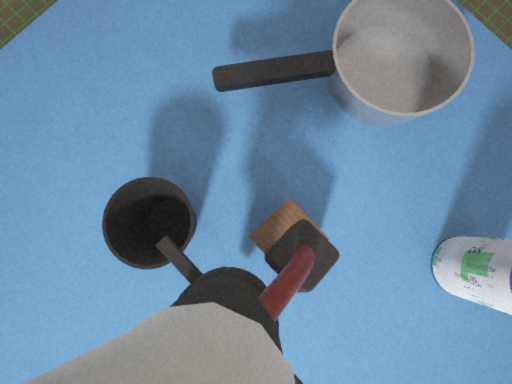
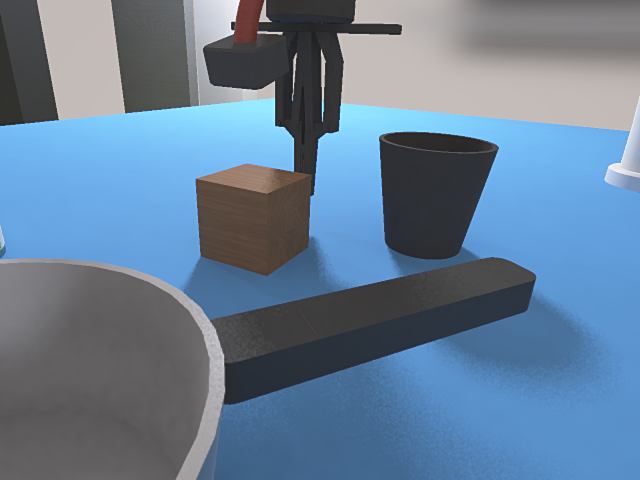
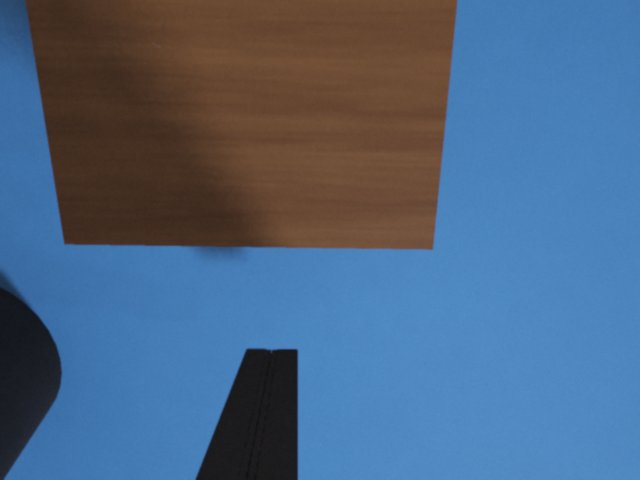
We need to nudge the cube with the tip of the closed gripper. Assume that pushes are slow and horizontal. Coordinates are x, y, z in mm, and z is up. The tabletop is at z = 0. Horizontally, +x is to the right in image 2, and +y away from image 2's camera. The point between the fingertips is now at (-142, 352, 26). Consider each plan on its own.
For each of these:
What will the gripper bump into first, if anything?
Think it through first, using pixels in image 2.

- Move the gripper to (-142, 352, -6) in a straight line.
Path of the gripper's tip: (304, 195) to (303, 230)
Height above the table: 26 mm to -6 mm
After 26 mm, a finger hits the table at (305, 221).
Answer: The table

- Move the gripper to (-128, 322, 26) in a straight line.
Path of the gripper's tip: (304, 195) to (321, 207)
Height above the table: 26 mm to 26 mm
Nothing is in the way.
Answer: Nothing

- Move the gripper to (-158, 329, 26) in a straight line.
Path of the gripper's tip: (304, 195) to (283, 202)
Height above the table: 26 mm to 26 mm
Nothing is in the way.
Answer: Nothing

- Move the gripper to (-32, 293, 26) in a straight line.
Path of the gripper's tip: (304, 195) to (455, 226)
Height above the table: 26 mm to 26 mm
After 36 mm, a finger hits the cup at (380, 136).
Answer: The cup

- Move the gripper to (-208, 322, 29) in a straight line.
Path of the gripper's tip: (304, 195) to (217, 198)
Height above the table: 26 mm to 29 mm
After 46 mm, a finger hits the cube at (247, 198).
Answer: The cube
